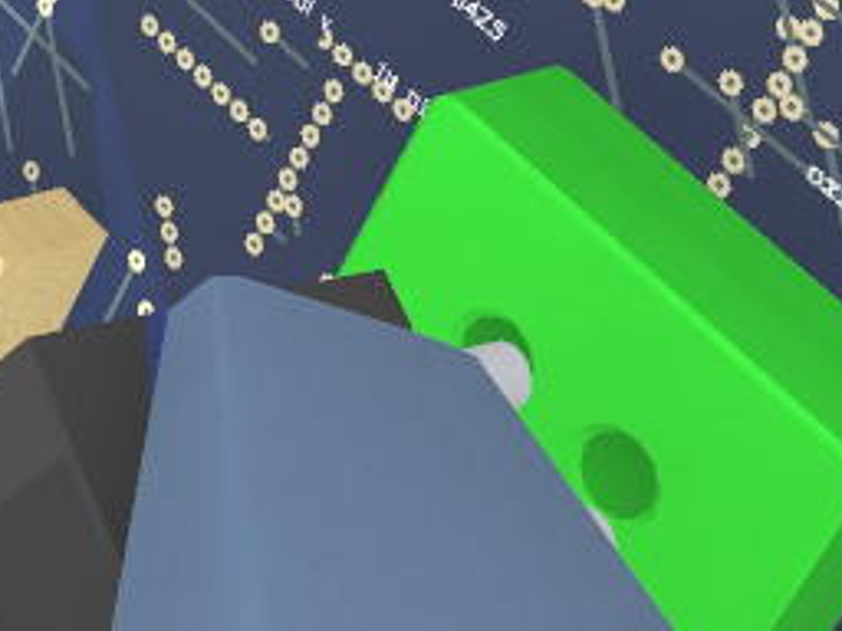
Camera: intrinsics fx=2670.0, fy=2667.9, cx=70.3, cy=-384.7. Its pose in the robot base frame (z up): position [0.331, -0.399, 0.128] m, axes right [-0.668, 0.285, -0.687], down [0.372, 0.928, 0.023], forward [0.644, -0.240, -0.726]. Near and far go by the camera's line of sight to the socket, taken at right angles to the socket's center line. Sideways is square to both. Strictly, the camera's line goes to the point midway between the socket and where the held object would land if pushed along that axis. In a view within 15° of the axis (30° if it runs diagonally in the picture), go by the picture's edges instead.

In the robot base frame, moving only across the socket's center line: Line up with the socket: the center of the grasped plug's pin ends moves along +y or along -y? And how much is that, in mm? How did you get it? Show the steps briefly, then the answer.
Move down in the image ≈ -1.5 mm, along [-0.15, 0.99, 0.00]
Move farther from the camera ≈ 3.0 mm, along [0.99, 0.15, 0.00]
y: -1.5 × 0.99 + 3.0 × 0.15 = -1.0 mm
Final answer: -y, 1.0 mm
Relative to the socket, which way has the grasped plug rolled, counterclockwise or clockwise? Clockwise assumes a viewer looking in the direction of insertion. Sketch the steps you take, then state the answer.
Across its leading end, its midline runs from (489, 346) to (603, 572)
Matched to the socket, that would run from (466, 371) to (628, 547)
So it's rolled about 21° clockwise
Final answer: Clockwise
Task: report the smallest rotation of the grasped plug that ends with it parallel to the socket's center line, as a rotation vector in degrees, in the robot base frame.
[-5, -3, 0]
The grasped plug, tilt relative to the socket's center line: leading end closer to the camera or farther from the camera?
Closer
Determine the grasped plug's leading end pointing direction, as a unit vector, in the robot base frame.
[-0.05, 0.08, -1.00]
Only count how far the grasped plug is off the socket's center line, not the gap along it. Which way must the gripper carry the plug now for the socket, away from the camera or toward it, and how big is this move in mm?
Away from the camera, 3.0 mm.
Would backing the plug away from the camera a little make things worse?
No
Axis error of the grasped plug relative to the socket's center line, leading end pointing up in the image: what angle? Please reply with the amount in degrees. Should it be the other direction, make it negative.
-5
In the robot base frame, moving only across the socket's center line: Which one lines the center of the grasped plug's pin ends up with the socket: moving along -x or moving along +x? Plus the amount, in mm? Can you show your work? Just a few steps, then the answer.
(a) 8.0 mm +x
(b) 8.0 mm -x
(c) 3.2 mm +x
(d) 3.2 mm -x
Move down in the image ≈ -1.5 mm, along [-0.15, 0.99, 0.00]
Move farther from the camera ≈ 3.0 mm, along [0.99, 0.15, 0.00]
x: -1.5 × -0.15 + 3.0 × 0.99 = 3.2 mm
Final answer: c
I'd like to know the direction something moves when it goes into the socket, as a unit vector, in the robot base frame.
[0.00, 0.00, -1.00]
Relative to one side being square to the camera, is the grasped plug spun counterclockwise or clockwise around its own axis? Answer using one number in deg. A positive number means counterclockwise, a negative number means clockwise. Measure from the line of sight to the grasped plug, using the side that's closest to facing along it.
13
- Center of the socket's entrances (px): (550, 418)
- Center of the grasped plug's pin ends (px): (545, 457)
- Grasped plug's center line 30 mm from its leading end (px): (55, 594)
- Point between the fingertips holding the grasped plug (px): (212, 403)
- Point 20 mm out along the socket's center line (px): (288, 531)
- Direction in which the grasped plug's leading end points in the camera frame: [0.74, 0.04, 0.67]
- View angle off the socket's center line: 37°
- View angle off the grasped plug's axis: 40°
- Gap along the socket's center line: 5.5 mm
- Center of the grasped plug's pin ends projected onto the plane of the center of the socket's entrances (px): (610, 427)
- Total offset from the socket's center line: 3.4 mm
